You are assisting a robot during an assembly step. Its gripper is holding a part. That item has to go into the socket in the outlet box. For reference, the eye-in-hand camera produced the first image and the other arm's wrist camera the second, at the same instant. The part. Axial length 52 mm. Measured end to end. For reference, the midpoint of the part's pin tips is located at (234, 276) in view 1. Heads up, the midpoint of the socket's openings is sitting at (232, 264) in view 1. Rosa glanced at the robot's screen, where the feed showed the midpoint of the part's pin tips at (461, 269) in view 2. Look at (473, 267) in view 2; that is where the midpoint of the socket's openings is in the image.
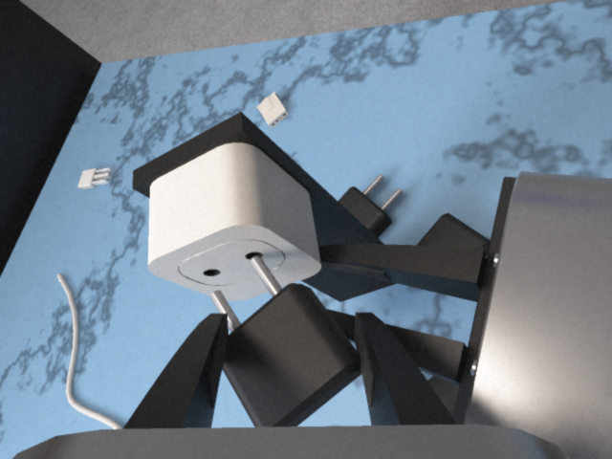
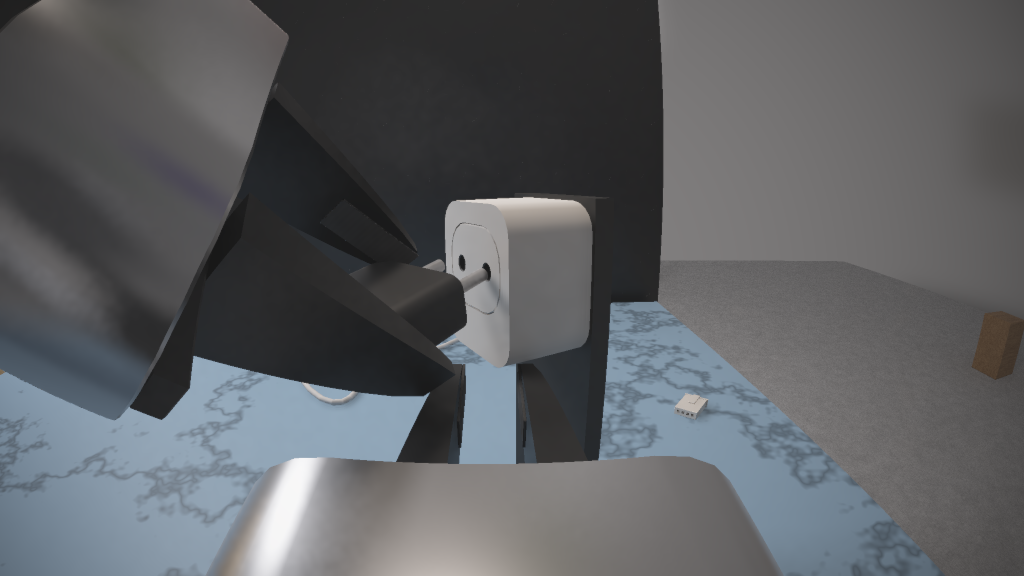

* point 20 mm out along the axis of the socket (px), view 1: (236, 317)
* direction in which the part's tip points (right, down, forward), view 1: [-0.55, -0.71, 0.44]
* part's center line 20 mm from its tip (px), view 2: (420, 291)
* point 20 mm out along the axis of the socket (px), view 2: (418, 274)
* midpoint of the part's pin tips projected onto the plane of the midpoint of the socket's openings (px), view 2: (474, 267)
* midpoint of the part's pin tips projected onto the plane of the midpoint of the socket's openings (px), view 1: (233, 264)
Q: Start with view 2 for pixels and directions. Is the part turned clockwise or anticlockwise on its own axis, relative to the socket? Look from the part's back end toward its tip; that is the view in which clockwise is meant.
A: clockwise
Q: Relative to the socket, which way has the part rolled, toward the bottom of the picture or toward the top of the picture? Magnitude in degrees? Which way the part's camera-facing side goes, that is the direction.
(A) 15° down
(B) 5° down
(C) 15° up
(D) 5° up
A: B
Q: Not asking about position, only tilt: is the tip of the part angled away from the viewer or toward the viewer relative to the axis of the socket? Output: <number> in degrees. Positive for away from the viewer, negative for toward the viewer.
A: +21
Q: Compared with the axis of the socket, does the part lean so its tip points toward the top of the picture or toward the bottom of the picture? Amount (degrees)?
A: 15° up
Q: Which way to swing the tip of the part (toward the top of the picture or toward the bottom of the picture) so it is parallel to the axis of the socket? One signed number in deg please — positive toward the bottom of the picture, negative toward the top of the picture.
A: +15
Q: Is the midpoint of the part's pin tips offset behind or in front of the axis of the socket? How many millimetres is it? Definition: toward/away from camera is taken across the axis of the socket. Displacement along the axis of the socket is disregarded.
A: 0.6 mm in front
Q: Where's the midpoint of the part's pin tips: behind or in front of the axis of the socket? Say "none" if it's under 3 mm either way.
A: none
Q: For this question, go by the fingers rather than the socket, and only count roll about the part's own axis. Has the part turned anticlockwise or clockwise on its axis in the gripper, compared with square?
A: anticlockwise
